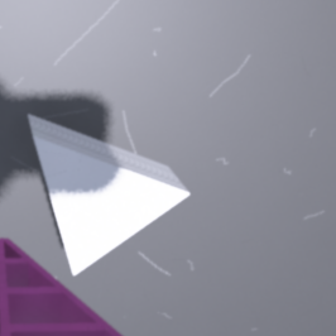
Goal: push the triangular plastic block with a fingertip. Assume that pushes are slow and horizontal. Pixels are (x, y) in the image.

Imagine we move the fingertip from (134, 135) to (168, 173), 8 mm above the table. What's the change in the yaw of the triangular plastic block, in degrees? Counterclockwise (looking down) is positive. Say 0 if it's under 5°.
-16
